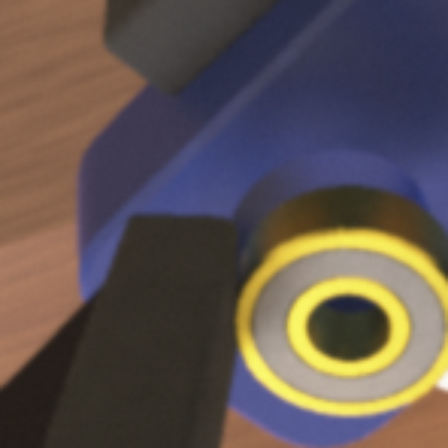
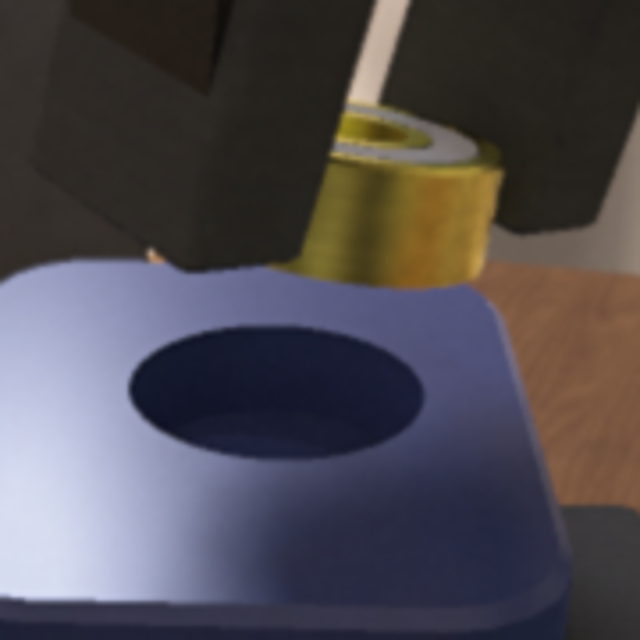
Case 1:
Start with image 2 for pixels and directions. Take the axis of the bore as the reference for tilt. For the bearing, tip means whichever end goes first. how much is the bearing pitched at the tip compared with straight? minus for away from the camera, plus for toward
+7°
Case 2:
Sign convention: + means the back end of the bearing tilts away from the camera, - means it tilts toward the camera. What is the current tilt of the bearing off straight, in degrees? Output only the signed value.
+7
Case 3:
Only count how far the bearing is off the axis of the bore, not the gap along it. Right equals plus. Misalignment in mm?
3 mm
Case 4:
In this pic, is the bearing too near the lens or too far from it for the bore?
Too near
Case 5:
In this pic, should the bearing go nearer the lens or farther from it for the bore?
Farther
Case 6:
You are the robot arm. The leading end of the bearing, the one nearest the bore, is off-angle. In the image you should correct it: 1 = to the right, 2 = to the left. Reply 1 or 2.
1
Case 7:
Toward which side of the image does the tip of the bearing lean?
Left
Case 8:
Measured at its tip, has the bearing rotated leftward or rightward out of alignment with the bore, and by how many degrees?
Leftward, 8°
